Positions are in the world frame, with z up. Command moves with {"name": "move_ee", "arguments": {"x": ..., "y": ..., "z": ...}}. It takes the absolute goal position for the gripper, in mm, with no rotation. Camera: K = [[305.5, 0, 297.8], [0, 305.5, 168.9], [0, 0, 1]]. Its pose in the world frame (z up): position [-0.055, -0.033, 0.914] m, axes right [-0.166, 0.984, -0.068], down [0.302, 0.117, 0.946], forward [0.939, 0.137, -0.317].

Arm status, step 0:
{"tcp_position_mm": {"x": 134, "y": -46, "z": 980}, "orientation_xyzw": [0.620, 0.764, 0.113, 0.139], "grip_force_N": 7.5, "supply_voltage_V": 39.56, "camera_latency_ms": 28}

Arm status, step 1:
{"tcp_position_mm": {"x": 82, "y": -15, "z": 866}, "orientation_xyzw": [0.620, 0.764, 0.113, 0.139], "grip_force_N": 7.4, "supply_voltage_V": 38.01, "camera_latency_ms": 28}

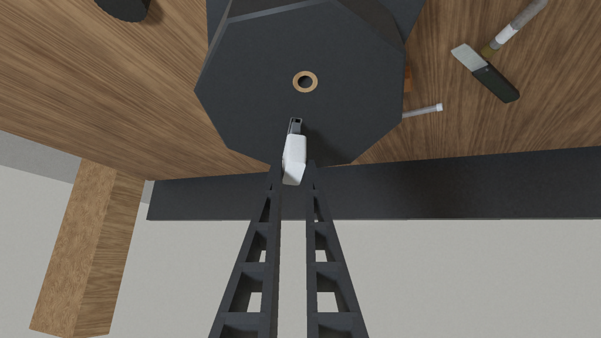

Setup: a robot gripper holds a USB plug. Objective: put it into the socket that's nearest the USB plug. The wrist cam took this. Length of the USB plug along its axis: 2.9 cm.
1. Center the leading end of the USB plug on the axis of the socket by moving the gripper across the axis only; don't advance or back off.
{"name": "move_ee", "arguments": {"x": 82, "y": -15, "z": 866}}
